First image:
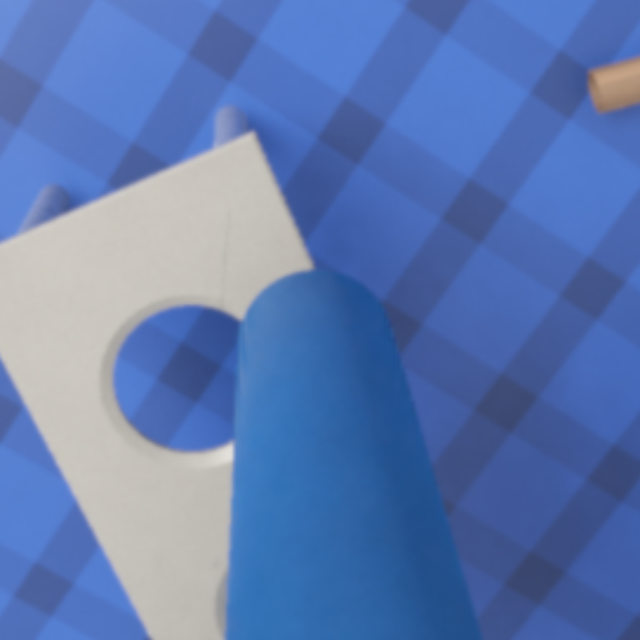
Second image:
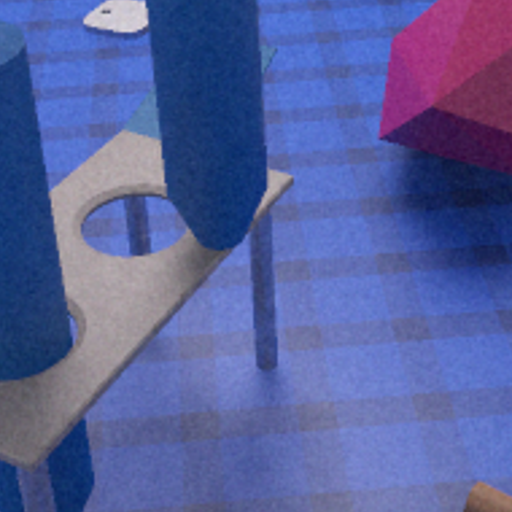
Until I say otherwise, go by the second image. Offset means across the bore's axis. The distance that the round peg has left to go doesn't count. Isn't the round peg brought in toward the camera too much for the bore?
Yes
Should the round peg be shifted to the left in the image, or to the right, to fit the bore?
It should be shifted to the left.
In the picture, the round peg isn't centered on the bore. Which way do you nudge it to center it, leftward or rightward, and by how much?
Leftward, 16.4 mm
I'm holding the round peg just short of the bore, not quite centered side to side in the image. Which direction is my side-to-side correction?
Leftward.
